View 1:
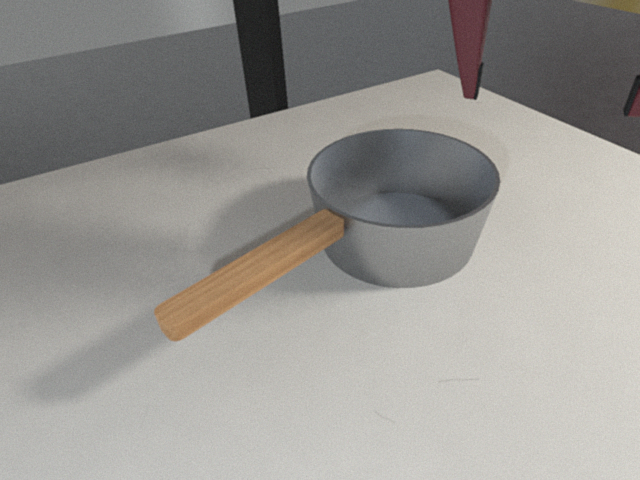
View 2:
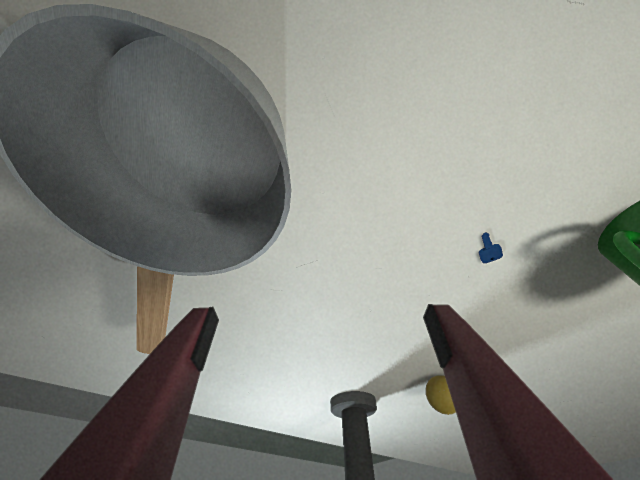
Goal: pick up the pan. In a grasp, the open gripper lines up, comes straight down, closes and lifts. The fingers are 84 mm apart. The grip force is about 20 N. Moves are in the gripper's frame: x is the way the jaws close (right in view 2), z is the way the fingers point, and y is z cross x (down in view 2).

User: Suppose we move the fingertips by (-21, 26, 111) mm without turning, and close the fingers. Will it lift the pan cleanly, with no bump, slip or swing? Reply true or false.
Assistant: false

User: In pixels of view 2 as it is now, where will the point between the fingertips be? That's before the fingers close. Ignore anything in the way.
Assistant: (292, 212)

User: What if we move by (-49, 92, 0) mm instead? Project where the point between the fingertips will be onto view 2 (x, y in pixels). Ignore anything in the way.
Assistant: (242, 401)

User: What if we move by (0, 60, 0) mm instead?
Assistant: (321, 377)

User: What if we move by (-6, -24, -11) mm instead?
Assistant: (300, 295)

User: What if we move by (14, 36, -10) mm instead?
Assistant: (352, 375)
